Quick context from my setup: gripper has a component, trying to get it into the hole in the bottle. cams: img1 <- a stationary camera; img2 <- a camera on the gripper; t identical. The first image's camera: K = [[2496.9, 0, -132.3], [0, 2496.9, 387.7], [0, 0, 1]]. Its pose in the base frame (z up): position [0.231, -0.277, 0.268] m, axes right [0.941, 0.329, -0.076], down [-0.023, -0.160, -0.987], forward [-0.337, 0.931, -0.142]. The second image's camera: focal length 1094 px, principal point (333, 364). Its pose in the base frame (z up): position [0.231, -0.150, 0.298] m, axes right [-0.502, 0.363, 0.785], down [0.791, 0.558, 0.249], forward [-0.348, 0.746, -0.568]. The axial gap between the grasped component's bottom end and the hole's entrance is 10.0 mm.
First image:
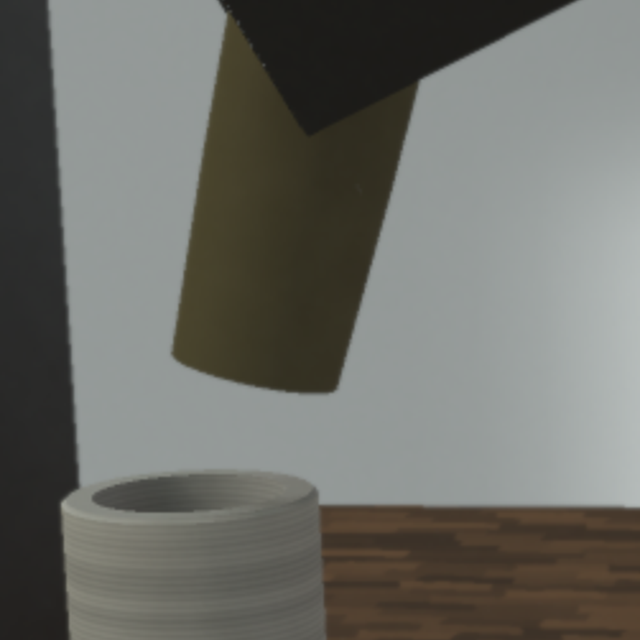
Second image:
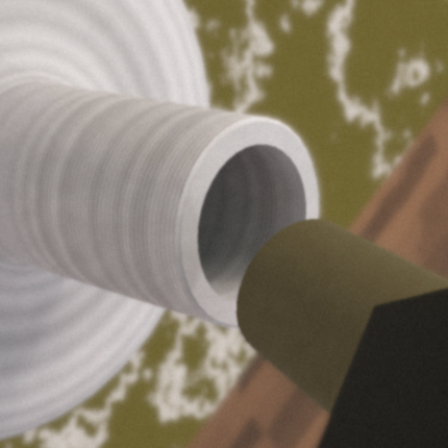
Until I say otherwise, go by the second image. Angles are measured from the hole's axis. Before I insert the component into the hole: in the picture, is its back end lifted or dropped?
Dropped

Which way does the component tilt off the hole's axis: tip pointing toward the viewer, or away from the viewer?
Away

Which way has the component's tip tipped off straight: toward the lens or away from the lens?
Away from the lens, by 7°.

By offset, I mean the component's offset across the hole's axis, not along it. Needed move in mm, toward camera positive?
-4.0 mm

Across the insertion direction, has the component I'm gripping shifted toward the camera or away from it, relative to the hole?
It has shifted toward the camera.
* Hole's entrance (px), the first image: (188, 492)
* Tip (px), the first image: (254, 370)
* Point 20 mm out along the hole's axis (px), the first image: (174, 246)
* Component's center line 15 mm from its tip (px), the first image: (294, 184)
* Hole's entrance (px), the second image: (254, 225)
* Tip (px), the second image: (297, 288)
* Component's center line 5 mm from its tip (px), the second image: (332, 312)
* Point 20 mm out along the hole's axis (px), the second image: (426, 266)
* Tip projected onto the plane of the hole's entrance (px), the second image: (216, 266)
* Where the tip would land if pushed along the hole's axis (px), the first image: (260, 494)

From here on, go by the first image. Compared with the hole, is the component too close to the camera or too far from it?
Too close

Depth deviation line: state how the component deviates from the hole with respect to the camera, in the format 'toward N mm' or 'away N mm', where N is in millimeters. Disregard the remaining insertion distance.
toward 2.3 mm
